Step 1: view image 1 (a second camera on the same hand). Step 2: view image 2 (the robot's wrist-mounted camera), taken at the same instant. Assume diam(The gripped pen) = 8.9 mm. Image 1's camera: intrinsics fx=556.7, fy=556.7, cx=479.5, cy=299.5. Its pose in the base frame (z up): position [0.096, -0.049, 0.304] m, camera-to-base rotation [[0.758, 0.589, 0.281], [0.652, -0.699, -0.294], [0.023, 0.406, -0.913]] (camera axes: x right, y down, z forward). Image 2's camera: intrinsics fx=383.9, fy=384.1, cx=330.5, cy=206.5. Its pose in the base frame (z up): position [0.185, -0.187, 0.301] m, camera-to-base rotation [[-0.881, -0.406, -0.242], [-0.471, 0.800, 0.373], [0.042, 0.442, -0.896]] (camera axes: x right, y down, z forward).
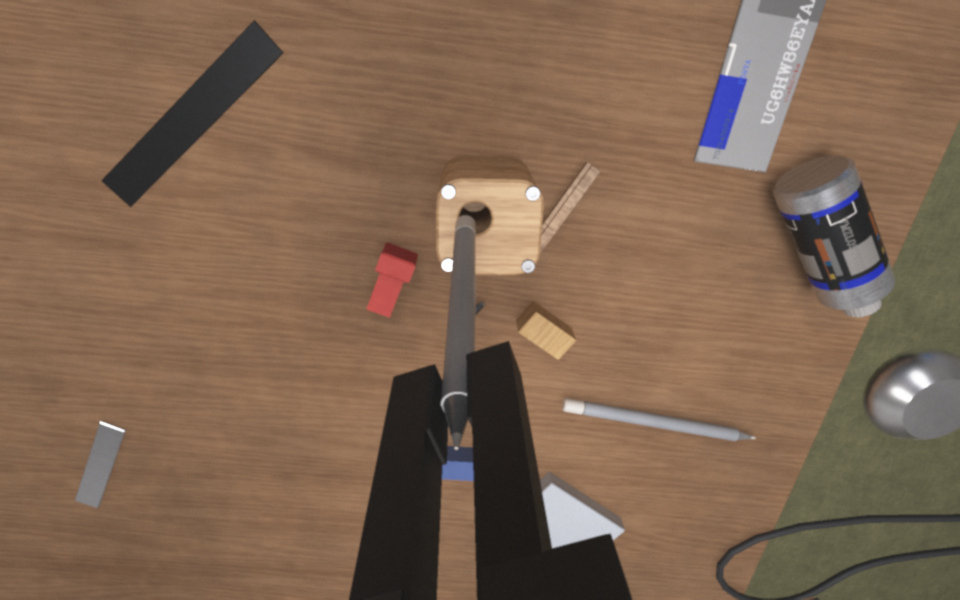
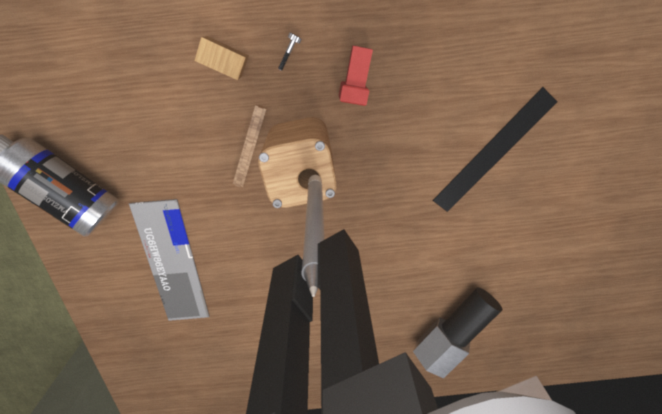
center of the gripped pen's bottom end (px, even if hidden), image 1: [465, 223]
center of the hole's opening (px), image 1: [475, 218]
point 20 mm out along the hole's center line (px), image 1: [476, 231]
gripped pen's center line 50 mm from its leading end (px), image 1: [463, 277]
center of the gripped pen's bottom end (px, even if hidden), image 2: [315, 181]
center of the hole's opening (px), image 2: [309, 179]
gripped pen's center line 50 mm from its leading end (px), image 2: [314, 207]
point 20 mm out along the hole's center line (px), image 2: [308, 191]
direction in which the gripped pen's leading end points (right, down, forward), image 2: [-0.03, -0.34, 0.94]
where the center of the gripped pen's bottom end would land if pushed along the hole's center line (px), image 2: [315, 177]
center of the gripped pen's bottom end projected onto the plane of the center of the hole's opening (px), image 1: [465, 220]
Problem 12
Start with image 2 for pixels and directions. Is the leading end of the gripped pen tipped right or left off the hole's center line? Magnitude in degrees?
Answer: right, 0.6°
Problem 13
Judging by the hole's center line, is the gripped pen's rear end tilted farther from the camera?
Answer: no
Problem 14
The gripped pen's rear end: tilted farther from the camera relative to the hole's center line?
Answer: no
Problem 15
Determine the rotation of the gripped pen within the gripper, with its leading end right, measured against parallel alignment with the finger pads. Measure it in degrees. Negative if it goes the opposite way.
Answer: -2.9
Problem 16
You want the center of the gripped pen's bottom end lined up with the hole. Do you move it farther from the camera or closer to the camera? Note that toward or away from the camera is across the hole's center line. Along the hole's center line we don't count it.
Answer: farther
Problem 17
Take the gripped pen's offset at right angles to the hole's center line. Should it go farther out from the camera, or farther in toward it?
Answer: Farther out from the camera, 1.6 mm.
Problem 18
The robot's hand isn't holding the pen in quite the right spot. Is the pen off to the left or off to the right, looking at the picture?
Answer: It's off to the right.
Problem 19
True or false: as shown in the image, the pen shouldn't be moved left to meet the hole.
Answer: False
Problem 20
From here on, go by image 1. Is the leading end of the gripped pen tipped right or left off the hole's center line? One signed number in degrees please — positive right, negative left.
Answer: 1.0
